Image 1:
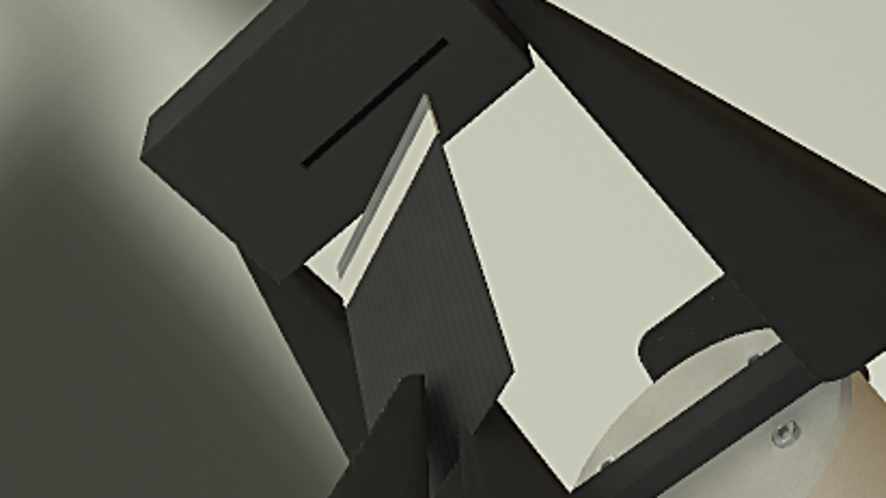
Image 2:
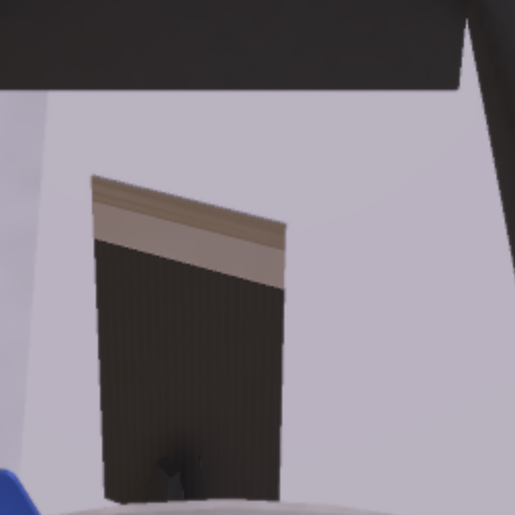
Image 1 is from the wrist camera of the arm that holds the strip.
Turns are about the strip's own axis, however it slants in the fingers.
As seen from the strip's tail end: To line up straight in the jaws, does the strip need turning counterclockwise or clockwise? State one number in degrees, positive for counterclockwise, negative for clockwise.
29
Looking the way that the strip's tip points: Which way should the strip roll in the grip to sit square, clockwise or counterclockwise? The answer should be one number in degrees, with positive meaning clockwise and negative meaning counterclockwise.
-29
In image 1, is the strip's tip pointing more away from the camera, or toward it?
Away
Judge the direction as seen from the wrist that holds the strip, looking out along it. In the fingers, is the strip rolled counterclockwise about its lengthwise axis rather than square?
No
